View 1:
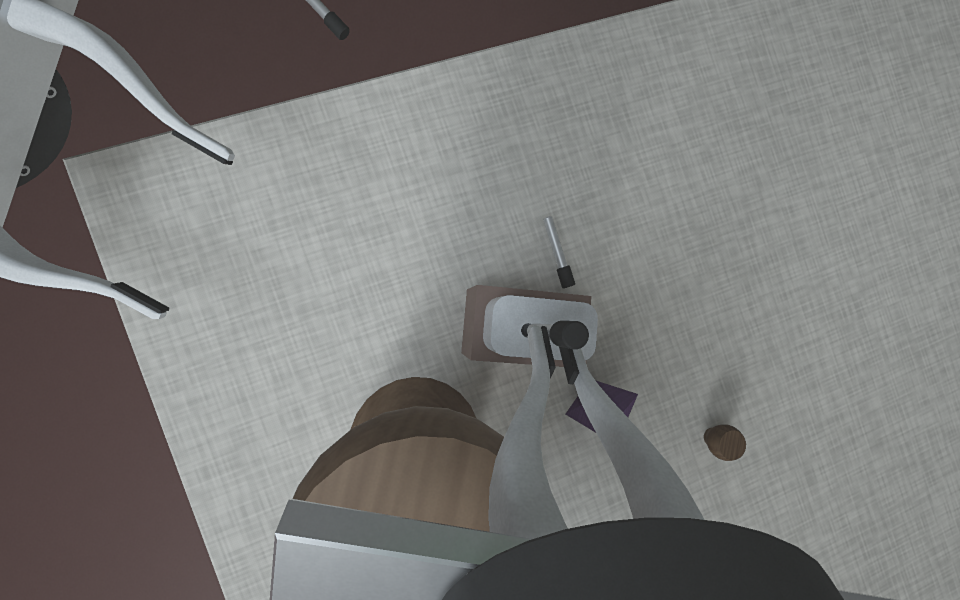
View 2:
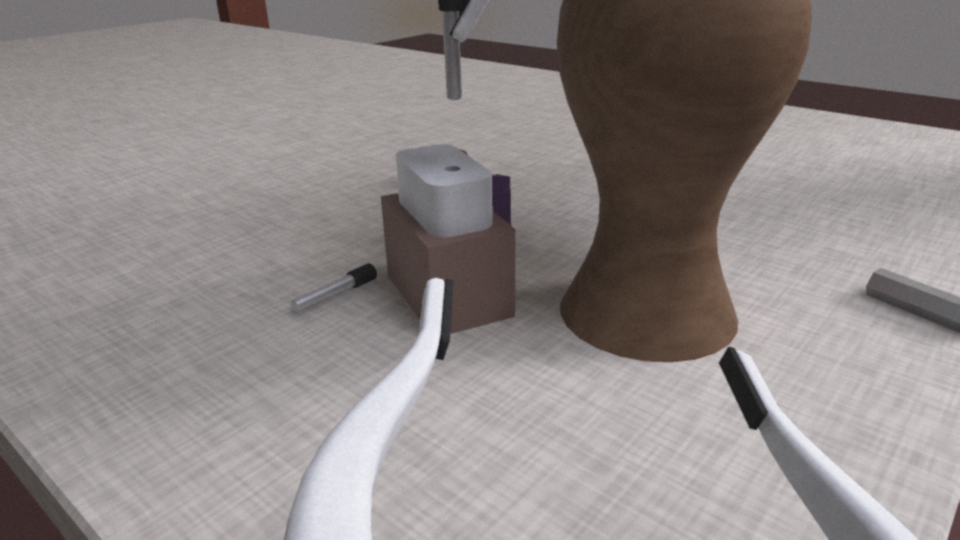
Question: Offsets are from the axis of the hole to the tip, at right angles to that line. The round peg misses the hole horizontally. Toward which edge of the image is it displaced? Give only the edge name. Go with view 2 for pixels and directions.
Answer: right
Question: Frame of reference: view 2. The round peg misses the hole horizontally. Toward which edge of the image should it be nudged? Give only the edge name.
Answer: left
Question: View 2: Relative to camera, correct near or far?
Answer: Far
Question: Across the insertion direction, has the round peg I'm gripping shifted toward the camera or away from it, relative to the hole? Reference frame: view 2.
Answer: It has shifted toward the camera.
